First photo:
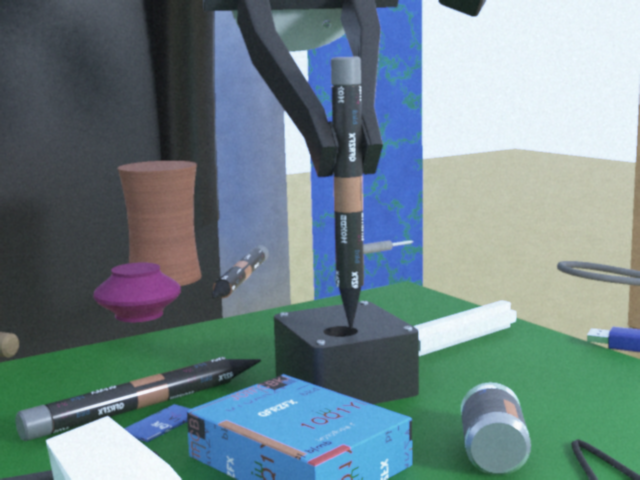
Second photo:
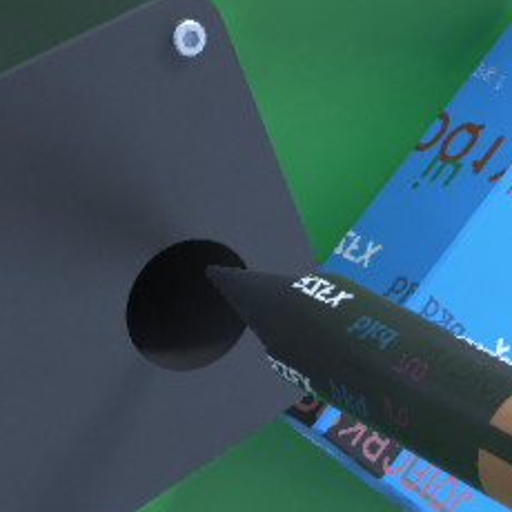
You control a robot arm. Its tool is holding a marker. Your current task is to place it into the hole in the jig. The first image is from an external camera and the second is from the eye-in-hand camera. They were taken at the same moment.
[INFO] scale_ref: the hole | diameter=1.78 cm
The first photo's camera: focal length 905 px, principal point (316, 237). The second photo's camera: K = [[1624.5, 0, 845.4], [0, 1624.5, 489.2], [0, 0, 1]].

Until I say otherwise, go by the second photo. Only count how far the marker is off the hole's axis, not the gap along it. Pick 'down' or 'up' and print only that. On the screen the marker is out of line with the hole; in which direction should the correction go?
down

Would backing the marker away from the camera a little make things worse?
No
